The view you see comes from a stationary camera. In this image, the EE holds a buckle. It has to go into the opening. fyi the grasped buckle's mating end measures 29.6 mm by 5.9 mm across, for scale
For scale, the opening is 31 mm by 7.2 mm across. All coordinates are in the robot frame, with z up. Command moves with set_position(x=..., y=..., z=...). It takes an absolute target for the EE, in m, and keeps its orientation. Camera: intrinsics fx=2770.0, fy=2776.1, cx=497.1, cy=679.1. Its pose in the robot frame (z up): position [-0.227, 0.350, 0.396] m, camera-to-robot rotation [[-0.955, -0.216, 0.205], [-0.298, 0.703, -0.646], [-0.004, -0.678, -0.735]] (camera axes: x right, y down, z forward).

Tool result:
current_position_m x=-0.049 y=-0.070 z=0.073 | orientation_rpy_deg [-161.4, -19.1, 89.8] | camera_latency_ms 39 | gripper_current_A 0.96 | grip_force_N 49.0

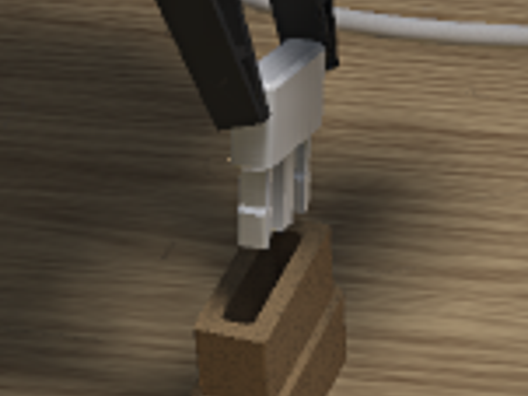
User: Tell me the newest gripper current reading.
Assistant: 0.96 A
